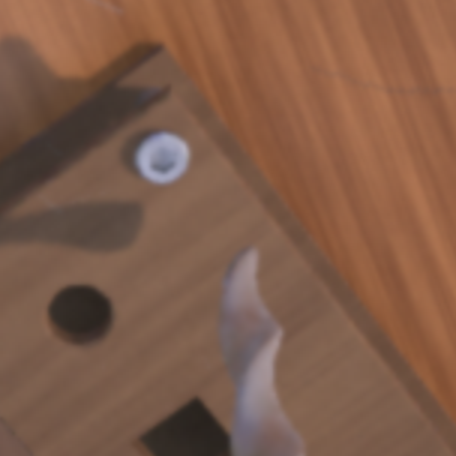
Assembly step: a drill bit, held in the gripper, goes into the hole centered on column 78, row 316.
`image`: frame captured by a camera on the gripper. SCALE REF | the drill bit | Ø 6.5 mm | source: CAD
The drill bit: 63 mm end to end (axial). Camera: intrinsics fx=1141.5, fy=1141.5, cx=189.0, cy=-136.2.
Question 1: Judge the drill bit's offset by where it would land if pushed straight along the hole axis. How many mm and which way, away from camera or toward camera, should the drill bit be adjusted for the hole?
9.2 mm away from the camera.

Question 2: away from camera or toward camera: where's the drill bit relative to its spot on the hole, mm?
toward camera, 9.2 mm

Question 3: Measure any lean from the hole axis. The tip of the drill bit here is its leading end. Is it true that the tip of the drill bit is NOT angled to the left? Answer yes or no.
yes

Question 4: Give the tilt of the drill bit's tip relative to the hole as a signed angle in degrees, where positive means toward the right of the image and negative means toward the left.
+2.4°

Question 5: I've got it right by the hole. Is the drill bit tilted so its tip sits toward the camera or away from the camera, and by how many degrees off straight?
Tip toward the camera, 4.1°

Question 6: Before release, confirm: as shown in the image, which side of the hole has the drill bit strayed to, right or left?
Right

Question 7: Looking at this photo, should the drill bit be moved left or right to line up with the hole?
It should be moved left.
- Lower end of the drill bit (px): (240, 270)
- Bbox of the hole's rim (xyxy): [46, 286, 111, 346]
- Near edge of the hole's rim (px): (75, 286)
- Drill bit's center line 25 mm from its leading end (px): (265, 430)
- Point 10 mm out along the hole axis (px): (77, 365)
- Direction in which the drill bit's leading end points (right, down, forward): [-0.05, -0.23, 0.97]
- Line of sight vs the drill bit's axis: 33.3 degrees
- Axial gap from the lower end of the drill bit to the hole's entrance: 10.4 mm
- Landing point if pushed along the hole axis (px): (229, 226)
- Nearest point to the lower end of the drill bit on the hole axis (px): (77, 367)
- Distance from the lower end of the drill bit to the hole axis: 21.2 mm
